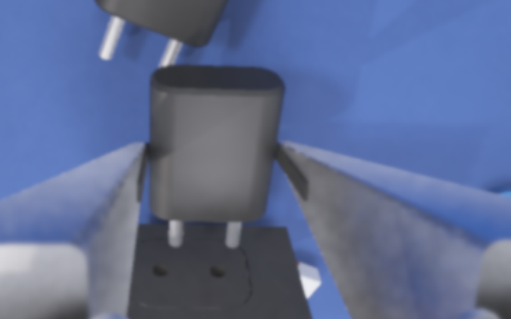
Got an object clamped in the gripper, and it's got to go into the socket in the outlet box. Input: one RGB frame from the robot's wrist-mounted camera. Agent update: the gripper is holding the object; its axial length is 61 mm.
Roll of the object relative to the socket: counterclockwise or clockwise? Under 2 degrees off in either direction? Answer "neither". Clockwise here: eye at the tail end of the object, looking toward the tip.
neither

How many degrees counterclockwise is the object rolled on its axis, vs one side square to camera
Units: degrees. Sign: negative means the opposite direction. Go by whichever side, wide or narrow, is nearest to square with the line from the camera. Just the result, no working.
6

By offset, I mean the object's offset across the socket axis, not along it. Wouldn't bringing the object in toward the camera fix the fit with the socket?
Yes

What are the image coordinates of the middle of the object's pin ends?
(203, 243)

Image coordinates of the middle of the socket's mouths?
(189, 271)

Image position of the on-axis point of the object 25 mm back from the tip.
(208, 182)

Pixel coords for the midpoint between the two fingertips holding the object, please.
(211, 148)

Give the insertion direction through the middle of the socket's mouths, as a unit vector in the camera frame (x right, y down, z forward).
[-0.04, 0.85, 0.53]

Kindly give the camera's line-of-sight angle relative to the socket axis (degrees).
46

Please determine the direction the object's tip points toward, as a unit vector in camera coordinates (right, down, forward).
[-0.04, 0.85, 0.53]

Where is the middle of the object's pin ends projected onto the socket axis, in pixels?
(190, 254)

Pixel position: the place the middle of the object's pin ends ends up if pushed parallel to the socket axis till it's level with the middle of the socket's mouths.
(202, 259)
